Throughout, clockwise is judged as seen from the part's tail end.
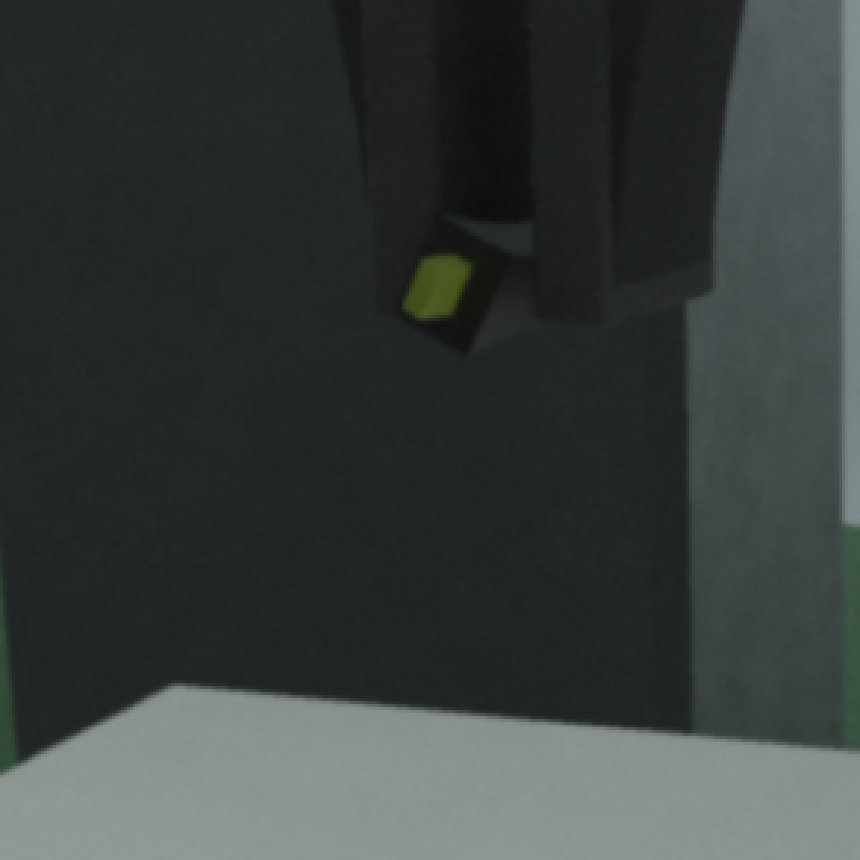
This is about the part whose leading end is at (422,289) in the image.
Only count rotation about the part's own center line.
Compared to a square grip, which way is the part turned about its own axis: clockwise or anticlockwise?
Anticlockwise
